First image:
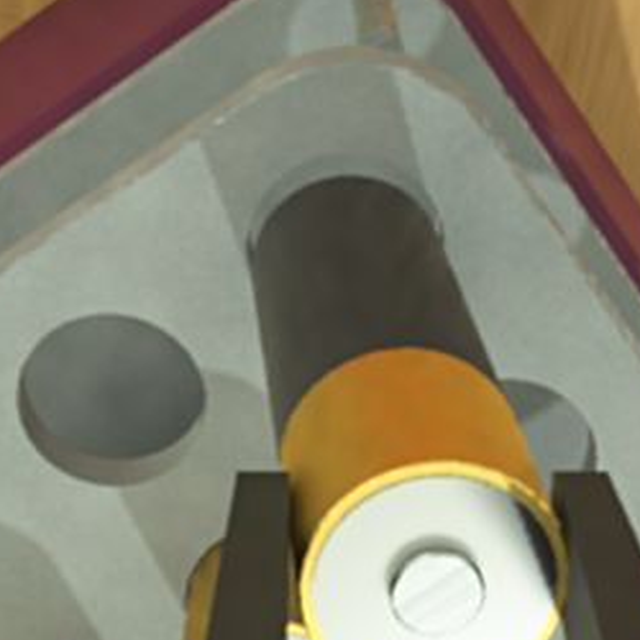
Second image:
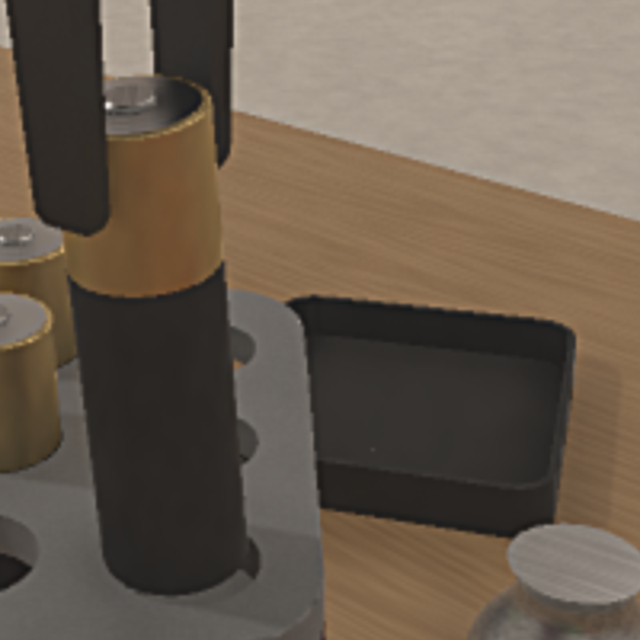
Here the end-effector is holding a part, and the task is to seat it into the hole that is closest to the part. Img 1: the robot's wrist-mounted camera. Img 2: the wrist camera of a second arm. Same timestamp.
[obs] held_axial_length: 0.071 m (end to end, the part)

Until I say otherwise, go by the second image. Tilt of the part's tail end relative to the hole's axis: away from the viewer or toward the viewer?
Toward
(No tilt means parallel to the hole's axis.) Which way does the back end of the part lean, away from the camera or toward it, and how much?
Toward the camera, 3 degrees.
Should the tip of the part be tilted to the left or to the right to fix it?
The tip should be tilted to the left.
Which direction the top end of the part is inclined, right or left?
It is inclined to the left.
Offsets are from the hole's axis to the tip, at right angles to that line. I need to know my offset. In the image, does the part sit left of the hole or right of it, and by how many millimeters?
Left of it, 1.5 mm
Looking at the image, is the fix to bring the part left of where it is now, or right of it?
The fix is to bring it right.
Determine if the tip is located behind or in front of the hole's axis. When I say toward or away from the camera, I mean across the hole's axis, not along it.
Behind
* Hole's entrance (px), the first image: (345, 248)
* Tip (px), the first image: (346, 266)
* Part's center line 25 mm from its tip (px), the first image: (371, 356)
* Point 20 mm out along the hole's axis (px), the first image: (350, 316)
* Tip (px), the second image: (174, 549)
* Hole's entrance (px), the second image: (185, 558)
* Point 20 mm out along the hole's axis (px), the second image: (180, 437)
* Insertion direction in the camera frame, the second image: [0.08, 0.94, 0.33]
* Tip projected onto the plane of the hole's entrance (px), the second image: (175, 554)
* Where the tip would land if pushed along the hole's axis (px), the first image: (346, 264)
